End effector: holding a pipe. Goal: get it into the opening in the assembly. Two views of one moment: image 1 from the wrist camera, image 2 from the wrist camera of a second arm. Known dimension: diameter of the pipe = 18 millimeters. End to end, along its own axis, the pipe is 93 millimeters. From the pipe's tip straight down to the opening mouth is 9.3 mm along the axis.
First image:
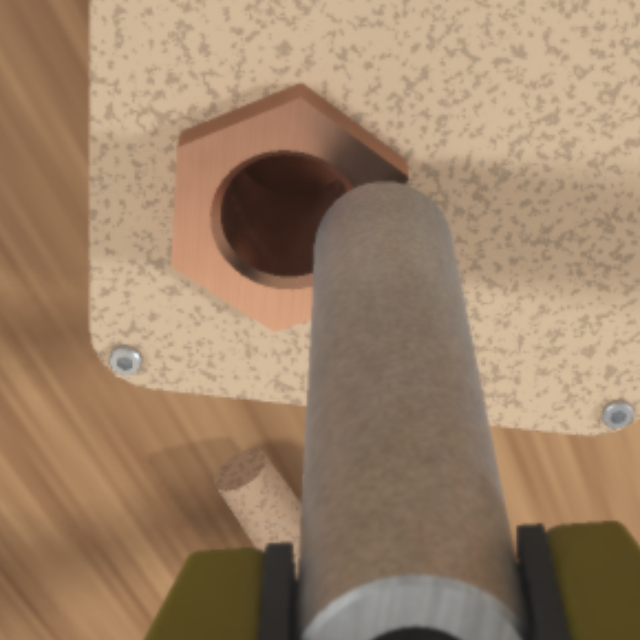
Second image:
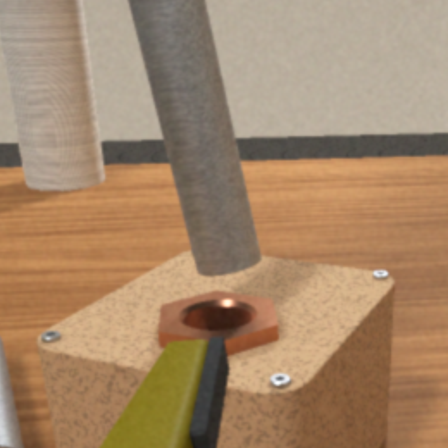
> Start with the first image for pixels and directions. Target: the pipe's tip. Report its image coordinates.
[383, 250]

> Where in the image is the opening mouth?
[286, 222]

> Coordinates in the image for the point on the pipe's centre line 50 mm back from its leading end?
[395, 420]

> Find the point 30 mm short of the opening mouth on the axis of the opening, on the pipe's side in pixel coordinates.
[278, 347]

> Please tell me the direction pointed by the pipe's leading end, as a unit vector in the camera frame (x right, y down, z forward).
[-0.01, -0.55, 0.84]

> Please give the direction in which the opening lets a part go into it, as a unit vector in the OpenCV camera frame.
[0.00, -0.69, 0.72]

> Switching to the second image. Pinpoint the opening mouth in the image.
[217, 314]

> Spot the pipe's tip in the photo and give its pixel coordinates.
[229, 264]

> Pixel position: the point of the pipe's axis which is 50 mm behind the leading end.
[184, 73]

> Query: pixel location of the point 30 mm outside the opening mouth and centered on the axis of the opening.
[210, 202]

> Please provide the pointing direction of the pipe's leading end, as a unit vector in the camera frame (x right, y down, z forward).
[0.18, 0.90, 0.40]

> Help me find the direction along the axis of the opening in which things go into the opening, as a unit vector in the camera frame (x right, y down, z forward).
[0.00, 0.89, 0.45]

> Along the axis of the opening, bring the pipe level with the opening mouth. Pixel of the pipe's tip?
[231, 296]

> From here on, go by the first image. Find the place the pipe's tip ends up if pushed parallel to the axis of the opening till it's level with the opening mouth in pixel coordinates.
[382, 215]

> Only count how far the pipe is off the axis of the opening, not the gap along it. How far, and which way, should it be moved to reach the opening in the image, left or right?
13 mm left

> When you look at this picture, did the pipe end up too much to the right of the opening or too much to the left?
right

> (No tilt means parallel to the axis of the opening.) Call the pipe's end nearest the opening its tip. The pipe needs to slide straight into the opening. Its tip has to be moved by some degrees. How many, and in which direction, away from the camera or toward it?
11 degrees, toward the camera.

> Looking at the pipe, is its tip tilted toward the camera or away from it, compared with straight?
away

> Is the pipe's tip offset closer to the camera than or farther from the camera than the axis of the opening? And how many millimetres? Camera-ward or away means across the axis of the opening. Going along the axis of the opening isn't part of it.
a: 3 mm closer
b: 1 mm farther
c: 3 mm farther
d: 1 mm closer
d

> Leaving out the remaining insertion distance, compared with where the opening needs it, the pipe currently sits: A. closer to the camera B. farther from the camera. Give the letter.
A

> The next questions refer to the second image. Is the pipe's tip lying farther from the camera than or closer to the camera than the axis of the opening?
Farther

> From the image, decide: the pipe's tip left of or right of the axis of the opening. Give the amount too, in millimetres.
Right, 4 mm

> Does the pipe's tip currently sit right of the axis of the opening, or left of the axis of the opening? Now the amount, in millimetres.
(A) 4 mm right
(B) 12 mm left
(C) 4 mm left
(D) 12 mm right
A
